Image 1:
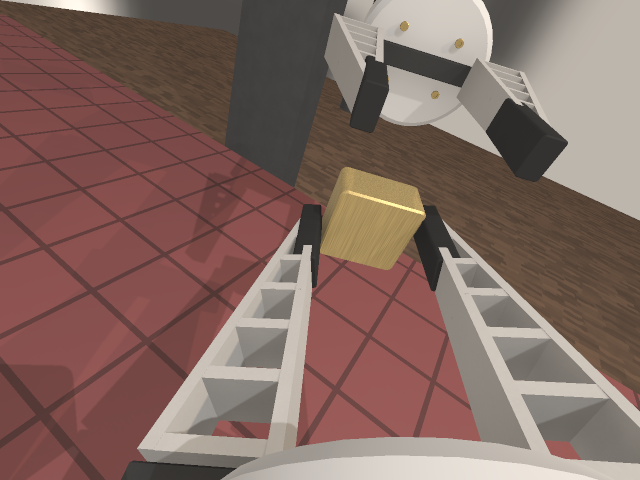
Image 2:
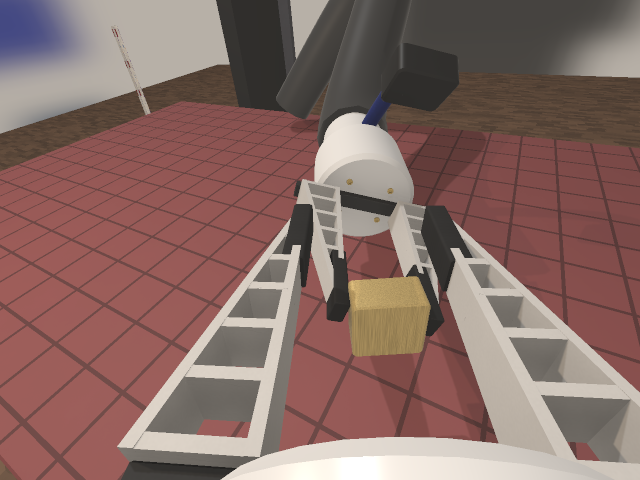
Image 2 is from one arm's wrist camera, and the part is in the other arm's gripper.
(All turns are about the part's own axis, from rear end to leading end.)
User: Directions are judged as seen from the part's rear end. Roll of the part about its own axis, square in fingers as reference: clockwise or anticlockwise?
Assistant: Clockwise

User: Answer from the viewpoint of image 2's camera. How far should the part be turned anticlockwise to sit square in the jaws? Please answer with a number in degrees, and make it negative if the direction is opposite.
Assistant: -18

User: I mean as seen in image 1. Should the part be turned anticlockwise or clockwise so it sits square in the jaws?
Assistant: Anticlockwise

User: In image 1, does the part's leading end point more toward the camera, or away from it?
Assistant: Away

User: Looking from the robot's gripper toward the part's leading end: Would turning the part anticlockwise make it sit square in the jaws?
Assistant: Yes
